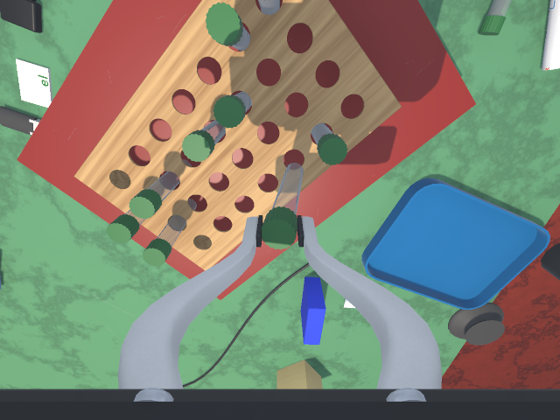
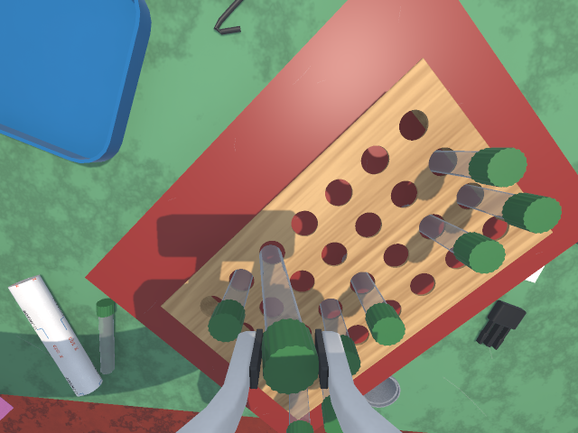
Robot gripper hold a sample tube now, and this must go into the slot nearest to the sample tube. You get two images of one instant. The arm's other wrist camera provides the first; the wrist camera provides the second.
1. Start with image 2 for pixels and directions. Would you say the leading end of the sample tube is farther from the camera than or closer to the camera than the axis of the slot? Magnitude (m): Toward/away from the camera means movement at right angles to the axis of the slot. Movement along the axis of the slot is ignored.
0.0034 m closer

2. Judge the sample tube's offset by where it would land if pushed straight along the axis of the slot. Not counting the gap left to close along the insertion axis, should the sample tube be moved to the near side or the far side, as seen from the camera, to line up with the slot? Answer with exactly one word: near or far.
far

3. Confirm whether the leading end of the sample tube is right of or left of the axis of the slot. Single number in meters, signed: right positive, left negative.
-0.0007

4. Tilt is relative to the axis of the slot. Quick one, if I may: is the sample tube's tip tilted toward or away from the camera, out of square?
Away

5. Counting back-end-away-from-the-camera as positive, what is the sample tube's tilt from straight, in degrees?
-2 degrees

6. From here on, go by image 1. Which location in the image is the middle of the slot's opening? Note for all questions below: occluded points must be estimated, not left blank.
(293, 159)

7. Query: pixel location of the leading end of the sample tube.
(294, 170)

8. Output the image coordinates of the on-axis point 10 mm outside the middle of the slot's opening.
(294, 164)

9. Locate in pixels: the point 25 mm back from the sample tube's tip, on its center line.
(290, 186)

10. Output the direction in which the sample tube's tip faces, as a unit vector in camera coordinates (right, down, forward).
[0.14, -0.47, 0.87]

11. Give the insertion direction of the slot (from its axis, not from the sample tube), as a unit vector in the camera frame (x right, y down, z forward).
[0.00, -0.46, 0.89]

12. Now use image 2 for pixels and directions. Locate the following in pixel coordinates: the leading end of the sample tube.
(270, 254)

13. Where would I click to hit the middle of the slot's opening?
(272, 252)

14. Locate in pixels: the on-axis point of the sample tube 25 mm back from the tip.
(274, 278)

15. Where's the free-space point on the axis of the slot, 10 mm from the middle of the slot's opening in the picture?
(270, 260)

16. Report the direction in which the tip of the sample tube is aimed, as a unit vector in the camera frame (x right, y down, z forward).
[-0.14, -0.24, 0.96]

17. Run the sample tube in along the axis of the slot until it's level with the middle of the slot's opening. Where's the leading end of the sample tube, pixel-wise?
(271, 246)

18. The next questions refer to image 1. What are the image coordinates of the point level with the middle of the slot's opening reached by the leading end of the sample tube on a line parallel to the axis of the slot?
(293, 165)

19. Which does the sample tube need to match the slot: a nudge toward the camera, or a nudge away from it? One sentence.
It needs a nudge toward the camera.

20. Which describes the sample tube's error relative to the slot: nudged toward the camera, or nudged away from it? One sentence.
It's nudged away from the camera.
